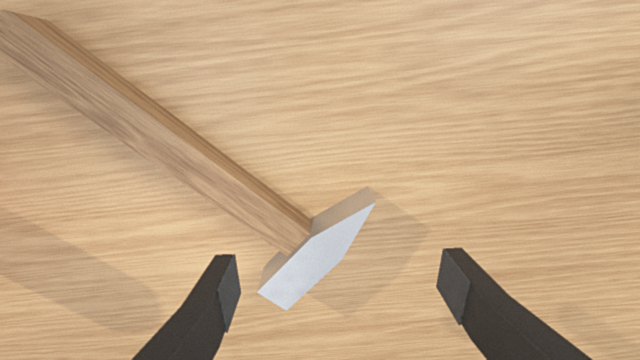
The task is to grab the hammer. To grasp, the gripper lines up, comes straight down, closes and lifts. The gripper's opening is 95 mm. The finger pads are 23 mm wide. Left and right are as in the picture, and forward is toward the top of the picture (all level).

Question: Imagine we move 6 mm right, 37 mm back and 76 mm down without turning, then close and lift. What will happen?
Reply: A finger hits the hammer on the way in.

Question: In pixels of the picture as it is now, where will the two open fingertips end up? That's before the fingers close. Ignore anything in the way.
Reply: (277, 245) and (396, 242)

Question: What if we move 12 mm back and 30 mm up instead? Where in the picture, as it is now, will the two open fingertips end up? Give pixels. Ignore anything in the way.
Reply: (221, 353) and (468, 345)

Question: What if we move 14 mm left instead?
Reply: (207, 274) and (409, 268)

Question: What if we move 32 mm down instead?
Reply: (253, 235) and (414, 231)

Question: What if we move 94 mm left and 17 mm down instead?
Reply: (66, 254) and (248, 249)

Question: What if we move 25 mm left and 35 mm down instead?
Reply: (212, 234) and (371, 229)

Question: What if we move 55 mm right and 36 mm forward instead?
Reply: (360, 202) and (580, 197)

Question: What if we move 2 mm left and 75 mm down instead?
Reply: (263, 203) and (391, 200)

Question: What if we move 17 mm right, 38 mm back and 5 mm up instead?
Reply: (277, 340) and (463, 334)
